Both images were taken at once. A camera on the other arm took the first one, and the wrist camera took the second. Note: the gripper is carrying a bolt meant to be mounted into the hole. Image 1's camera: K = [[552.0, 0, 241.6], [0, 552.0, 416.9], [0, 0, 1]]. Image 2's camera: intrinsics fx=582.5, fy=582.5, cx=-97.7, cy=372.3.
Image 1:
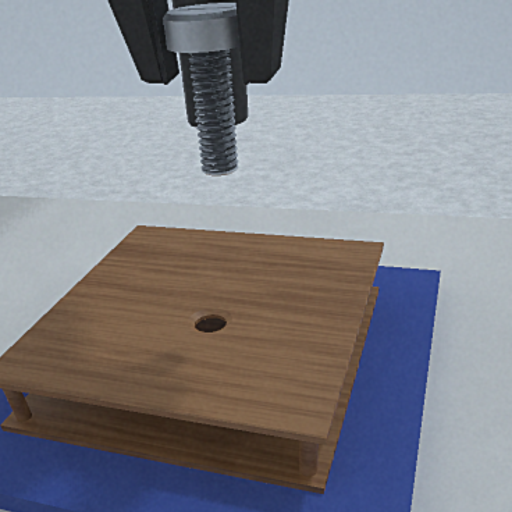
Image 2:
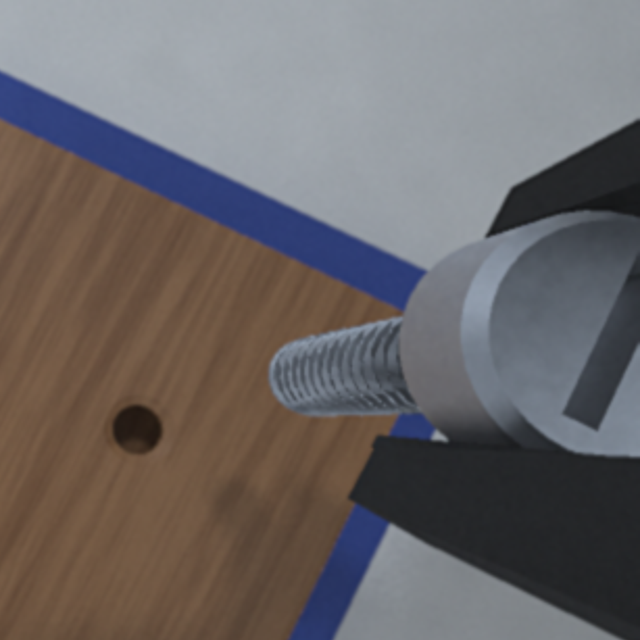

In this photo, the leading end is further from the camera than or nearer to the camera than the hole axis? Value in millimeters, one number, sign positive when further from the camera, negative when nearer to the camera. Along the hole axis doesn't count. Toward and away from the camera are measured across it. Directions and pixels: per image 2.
5.2
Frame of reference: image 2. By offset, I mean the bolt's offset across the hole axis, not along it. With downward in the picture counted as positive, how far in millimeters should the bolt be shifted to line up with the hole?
+7.1 mm
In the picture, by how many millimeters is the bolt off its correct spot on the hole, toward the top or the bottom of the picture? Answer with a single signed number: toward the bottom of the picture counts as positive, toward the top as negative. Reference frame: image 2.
-7.1 mm
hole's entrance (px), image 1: (210, 320)
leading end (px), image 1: (220, 169)
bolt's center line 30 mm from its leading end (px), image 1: (207, 31)
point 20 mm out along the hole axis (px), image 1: (202, 263)
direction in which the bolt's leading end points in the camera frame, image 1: [0.07, 0.74, 0.67]
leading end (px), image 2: (306, 377)
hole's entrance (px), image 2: (139, 429)
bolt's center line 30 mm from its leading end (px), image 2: (554, 347)
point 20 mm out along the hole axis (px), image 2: (179, 431)
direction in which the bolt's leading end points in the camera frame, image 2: [0.06, 0.08, 0.99]
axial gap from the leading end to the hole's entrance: 47.8 mm
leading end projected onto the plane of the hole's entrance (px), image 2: (162, 394)
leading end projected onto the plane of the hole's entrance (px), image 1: (234, 324)
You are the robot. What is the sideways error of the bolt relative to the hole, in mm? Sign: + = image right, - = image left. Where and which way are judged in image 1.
+7.8 mm
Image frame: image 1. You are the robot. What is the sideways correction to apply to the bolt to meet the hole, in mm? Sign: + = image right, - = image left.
-7.8 mm
